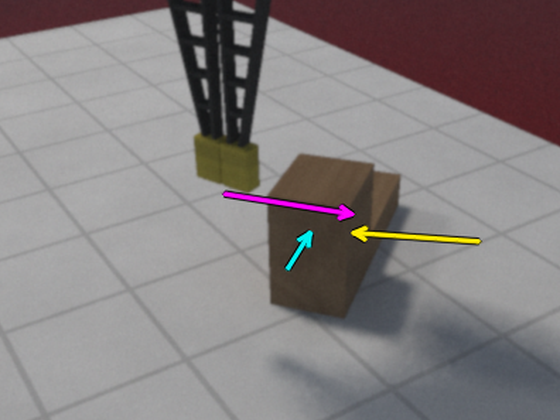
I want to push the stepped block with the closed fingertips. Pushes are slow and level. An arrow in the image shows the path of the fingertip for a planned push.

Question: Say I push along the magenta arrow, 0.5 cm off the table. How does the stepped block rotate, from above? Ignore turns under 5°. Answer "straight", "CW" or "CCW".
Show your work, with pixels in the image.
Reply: The push goes from (225, 194) to (351, 214).
In the image, it goes mostly right.
The center of mass is at (333, 226). Projected to the push's height, it's at (332, 254).
The push's line passes above the center of mass.
Pushing right, above the center of mass, turns it clockwise.
Answer: CW
